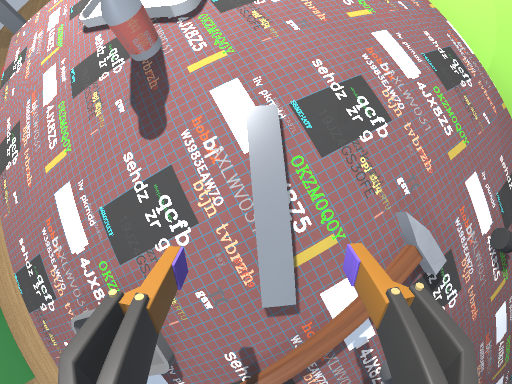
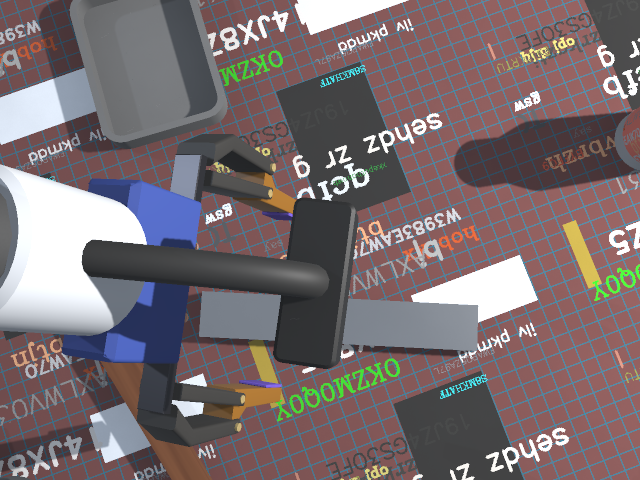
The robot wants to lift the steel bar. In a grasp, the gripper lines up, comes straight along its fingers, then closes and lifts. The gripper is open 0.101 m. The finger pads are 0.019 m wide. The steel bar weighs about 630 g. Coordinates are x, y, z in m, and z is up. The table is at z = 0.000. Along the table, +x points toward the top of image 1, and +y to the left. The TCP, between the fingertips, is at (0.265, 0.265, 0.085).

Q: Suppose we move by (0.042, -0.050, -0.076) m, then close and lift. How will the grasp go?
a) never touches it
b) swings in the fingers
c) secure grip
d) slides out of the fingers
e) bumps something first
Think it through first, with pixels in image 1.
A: Open fingertips: (263, 203) and (363, 201)
Their height above the table: 0.009 m
Way in: a finger hits the steel bar at (254, 215).
Answer: e
